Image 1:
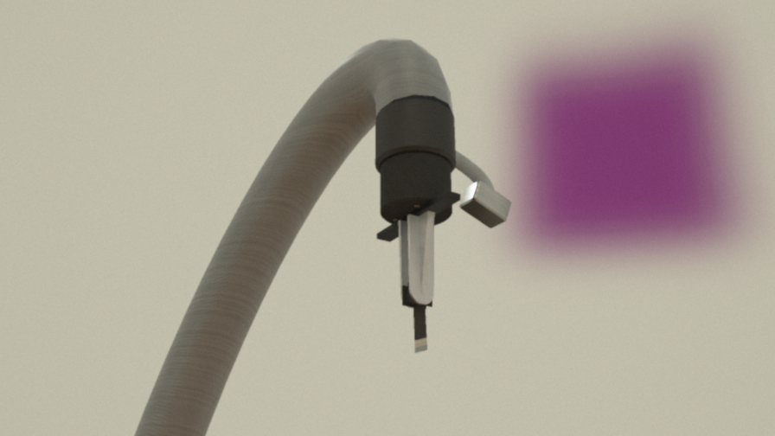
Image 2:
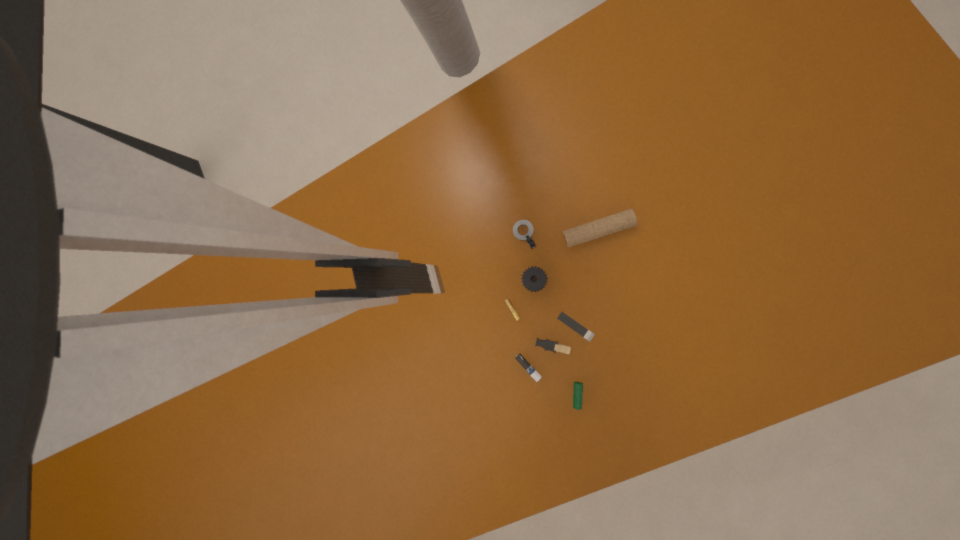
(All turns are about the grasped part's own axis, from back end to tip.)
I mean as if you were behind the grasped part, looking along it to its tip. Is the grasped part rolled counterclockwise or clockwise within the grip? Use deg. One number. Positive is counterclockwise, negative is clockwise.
17.5
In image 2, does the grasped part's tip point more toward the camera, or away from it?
Away
